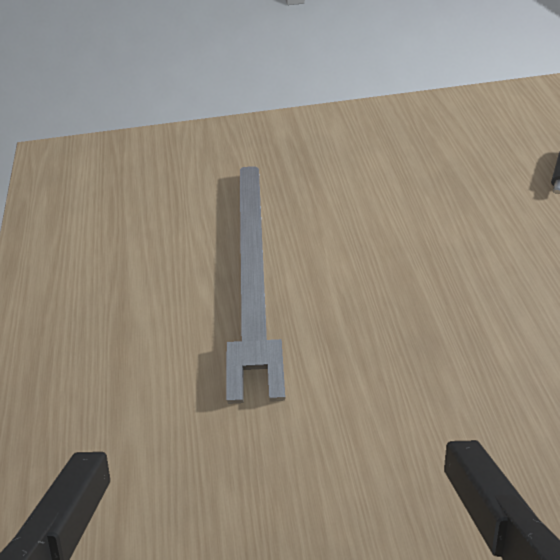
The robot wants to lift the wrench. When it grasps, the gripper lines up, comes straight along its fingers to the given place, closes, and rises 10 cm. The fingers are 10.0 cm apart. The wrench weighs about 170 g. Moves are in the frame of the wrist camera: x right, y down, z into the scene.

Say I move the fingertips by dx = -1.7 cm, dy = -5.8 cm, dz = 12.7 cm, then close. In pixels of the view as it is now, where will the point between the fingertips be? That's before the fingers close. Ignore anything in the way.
(251, 273)

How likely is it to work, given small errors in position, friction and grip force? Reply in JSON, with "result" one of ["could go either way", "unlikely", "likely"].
{"result": "likely"}

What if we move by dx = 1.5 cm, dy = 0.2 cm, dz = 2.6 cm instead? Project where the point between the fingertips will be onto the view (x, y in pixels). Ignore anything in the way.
(320, 435)

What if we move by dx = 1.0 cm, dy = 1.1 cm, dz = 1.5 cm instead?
(309, 476)

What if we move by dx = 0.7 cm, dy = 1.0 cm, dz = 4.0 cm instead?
(294, 441)

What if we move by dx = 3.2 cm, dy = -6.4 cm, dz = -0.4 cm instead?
(388, 245)

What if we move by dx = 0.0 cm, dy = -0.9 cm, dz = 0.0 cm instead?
(277, 432)

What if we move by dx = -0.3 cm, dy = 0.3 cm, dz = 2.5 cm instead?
(269, 439)

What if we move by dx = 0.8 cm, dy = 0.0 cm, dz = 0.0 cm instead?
(304, 461)

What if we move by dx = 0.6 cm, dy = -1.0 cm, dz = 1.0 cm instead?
(298, 417)
